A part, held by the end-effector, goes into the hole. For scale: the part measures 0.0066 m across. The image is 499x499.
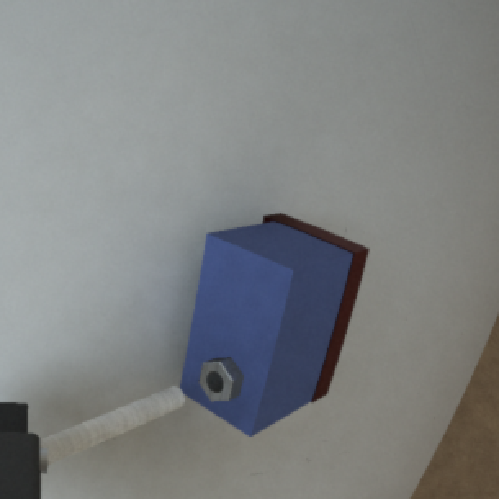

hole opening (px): (214, 382)
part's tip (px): (176, 397)
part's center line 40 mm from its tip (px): (72, 440)
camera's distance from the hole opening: 19.5 cm
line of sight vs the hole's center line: 43 degrees
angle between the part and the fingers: 53 degrees
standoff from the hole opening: 0.0140 m
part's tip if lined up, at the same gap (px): (184, 395)
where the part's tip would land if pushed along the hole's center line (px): (206, 383)

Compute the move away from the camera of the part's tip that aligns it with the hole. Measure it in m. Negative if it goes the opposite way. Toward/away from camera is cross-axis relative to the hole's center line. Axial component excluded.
-0.0037

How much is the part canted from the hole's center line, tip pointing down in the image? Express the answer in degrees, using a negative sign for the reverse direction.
1
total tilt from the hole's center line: 1 degree
